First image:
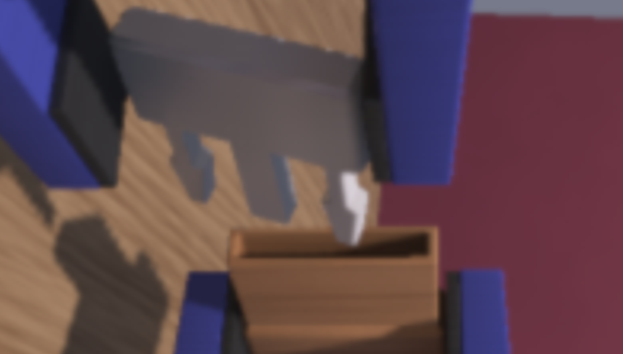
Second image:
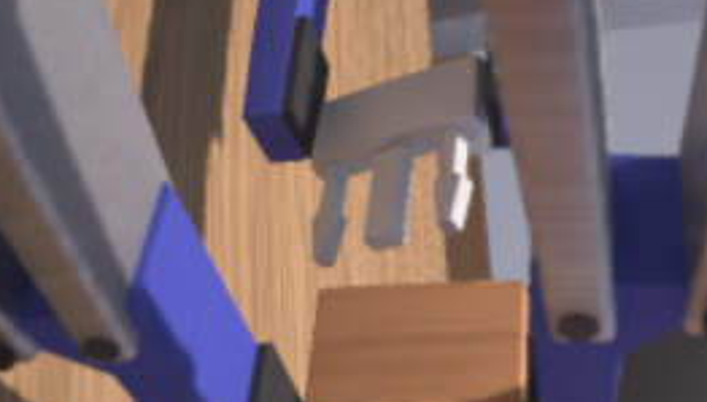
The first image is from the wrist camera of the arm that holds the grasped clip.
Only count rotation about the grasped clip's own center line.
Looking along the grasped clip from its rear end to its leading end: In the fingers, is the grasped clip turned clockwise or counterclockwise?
Clockwise
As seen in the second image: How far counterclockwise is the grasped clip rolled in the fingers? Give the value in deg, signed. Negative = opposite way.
18.4
